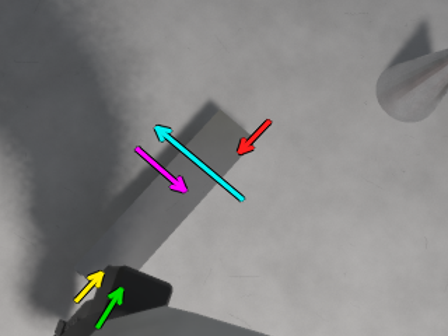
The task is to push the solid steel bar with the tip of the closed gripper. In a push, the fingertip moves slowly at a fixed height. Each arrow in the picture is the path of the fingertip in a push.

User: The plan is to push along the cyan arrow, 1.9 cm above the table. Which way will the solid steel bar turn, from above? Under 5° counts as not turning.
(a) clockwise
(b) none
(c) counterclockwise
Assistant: c
